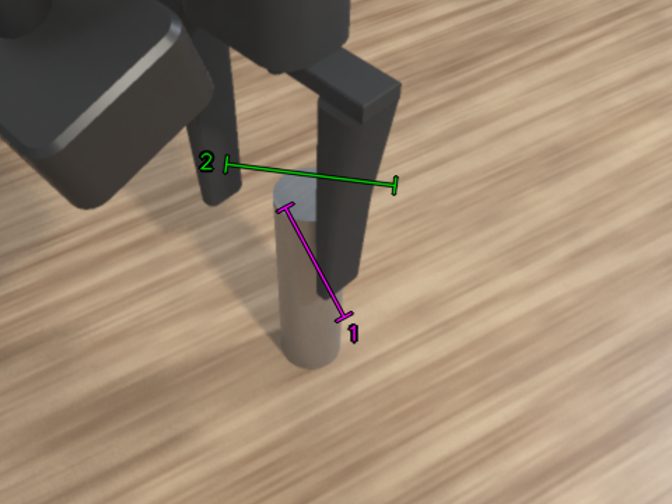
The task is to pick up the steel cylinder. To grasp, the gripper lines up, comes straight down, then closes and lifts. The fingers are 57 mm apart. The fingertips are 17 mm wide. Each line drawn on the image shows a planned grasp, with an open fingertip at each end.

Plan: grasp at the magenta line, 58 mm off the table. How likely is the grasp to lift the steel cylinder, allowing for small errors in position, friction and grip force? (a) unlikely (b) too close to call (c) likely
c
